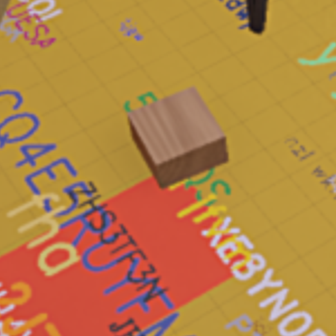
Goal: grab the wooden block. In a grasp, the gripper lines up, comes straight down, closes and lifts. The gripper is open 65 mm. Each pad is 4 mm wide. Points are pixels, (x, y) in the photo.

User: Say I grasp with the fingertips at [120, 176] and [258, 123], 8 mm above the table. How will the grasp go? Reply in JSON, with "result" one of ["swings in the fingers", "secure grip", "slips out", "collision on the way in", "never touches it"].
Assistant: {"result": "secure grip"}
